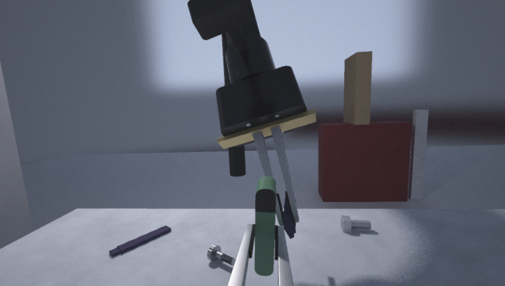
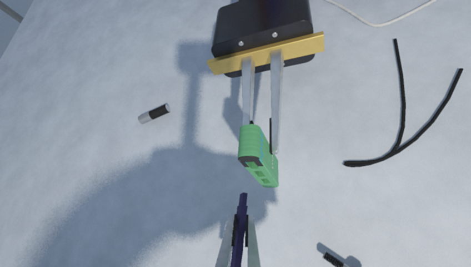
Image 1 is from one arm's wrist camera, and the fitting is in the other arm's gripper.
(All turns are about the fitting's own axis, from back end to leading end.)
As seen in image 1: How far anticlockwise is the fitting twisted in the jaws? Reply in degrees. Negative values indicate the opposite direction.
+14
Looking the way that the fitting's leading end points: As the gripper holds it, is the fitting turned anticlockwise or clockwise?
Clockwise
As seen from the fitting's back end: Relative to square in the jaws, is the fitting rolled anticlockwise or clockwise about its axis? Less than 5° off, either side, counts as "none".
Clockwise
